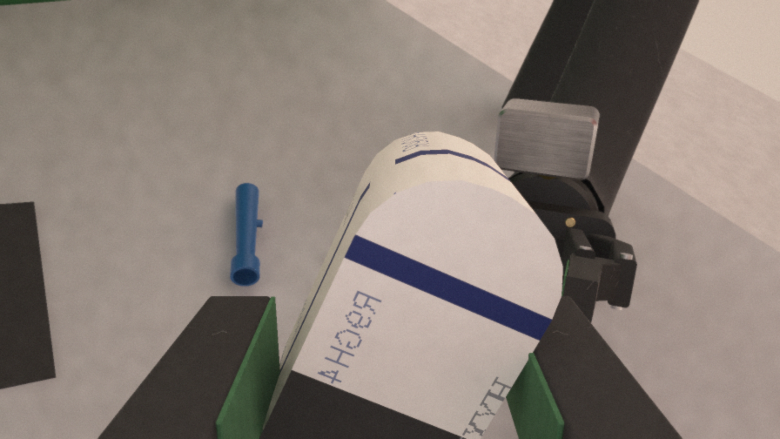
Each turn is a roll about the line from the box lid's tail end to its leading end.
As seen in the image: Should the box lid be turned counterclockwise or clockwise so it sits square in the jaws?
counterclockwise

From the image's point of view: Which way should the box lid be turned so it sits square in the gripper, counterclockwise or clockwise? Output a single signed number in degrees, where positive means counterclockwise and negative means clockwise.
24.7

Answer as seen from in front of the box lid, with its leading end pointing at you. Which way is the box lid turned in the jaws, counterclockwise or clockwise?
counterclockwise
